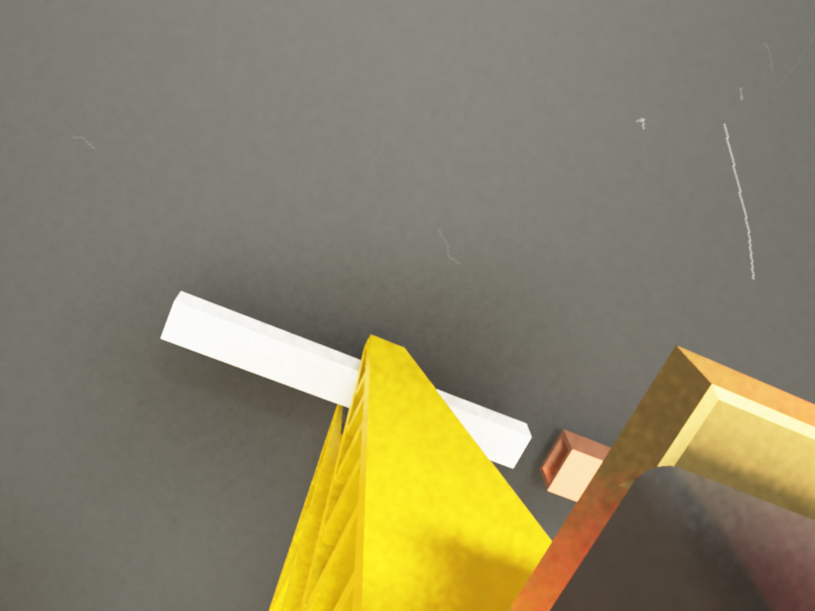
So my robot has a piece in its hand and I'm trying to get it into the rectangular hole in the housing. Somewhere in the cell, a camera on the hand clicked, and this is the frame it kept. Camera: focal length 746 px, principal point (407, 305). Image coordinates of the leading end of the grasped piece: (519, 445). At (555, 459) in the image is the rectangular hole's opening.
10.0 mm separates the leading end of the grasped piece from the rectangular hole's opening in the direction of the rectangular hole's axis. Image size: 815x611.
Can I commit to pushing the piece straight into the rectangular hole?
Yes. It's lined up and straight, so push it straight in.
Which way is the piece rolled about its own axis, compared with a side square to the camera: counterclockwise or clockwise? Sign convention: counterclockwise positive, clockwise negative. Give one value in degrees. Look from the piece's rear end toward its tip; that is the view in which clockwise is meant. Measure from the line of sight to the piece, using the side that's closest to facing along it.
-26
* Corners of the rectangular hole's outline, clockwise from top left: (561, 436), (568, 450), (548, 483), (542, 467)
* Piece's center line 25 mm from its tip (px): (427, 411)
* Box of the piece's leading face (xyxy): [508, 423, 531, 468]
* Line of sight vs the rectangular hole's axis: 64 degrees
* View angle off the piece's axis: 67 degrees
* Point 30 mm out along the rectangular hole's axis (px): (446, 418)
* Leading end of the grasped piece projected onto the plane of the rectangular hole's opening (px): (555, 459)
